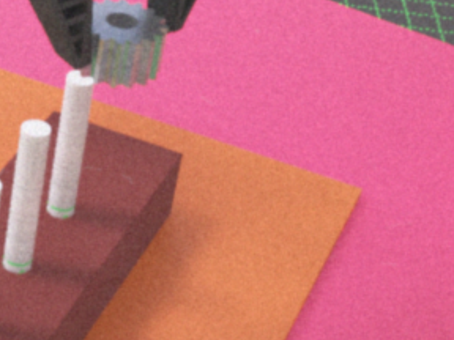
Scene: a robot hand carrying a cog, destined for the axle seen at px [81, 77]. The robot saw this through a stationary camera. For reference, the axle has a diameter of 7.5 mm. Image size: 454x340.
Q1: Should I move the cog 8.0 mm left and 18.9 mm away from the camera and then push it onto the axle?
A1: Yes. It's already straight, so go ahead.
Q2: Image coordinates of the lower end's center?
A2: (114, 64)
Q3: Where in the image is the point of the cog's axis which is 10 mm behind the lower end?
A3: (120, 30)
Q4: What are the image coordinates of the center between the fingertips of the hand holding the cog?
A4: (119, 41)
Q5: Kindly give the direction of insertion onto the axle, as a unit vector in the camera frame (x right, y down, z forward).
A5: [-0.10, 0.81, 0.58]
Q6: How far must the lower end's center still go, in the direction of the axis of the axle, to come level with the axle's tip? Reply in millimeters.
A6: 16.4 mm
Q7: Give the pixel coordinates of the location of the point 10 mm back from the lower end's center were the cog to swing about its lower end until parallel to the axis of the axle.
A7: (120, 30)
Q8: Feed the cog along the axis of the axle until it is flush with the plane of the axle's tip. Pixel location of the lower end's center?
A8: (105, 119)
